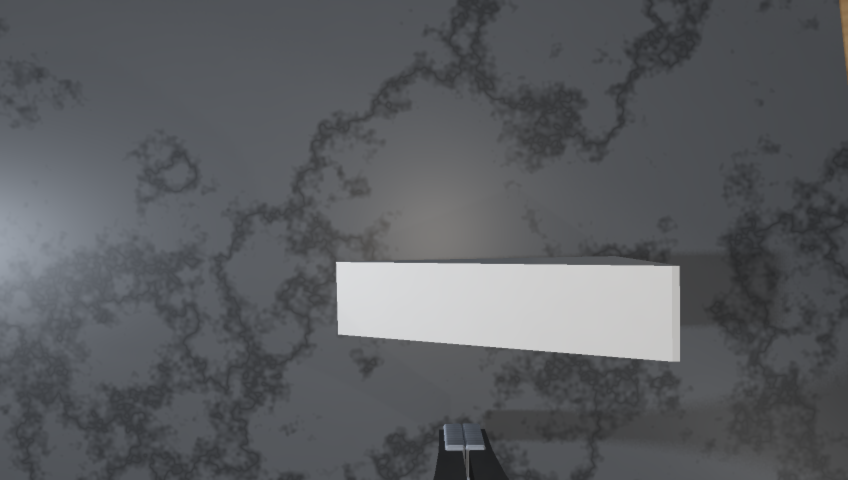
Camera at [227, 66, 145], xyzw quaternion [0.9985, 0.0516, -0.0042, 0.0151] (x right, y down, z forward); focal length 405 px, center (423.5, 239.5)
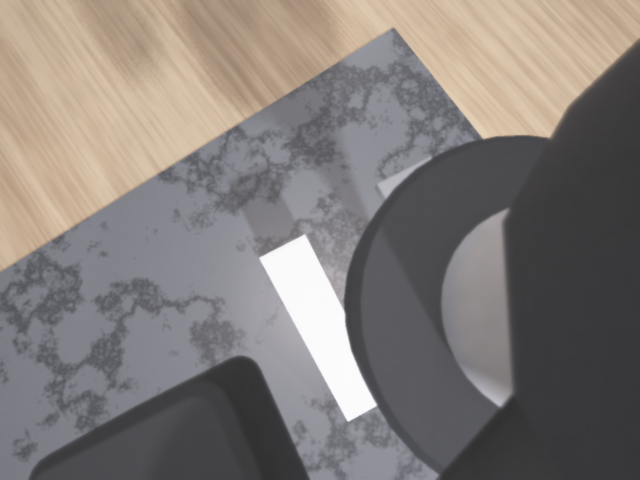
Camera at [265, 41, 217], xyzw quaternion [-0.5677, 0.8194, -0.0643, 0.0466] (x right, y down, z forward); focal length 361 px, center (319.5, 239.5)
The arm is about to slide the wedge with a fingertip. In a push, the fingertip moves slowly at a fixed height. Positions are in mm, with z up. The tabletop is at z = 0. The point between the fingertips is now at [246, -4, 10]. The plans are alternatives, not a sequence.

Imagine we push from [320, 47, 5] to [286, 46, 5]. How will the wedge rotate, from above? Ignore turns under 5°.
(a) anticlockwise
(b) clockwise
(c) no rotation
c

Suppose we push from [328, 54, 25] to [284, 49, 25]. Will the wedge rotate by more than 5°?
No

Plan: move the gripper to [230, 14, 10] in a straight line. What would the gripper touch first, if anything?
Nothing

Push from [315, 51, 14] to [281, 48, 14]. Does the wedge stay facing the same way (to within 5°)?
Yes

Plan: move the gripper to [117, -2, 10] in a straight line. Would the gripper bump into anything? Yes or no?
No

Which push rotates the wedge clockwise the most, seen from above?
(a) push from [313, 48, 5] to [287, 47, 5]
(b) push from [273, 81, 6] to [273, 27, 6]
(b)

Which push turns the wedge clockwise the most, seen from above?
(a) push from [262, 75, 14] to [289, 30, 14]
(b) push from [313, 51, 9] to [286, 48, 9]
(a)

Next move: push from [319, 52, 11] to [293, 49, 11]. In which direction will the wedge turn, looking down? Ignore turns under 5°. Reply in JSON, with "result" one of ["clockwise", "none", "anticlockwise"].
{"result": "none"}

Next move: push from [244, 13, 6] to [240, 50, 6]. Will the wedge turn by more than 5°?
Yes.

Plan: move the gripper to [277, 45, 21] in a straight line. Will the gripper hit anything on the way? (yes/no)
yes

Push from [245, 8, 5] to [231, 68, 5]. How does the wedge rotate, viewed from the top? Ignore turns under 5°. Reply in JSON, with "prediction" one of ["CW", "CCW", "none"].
{"prediction": "CW"}

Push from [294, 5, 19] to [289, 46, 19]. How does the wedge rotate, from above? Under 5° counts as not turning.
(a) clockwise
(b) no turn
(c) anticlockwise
c

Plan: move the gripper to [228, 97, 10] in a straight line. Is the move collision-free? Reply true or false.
false

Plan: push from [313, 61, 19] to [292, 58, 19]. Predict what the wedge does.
It slides along with almost no turn.
